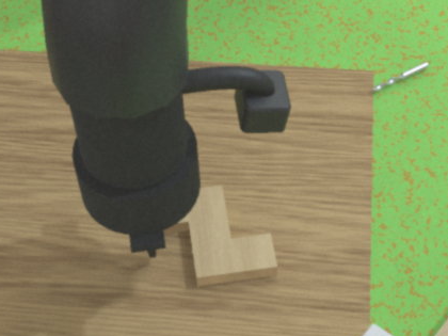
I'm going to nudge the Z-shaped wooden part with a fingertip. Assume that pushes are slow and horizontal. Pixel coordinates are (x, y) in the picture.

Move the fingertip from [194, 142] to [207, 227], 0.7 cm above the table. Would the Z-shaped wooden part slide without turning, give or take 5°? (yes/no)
yes
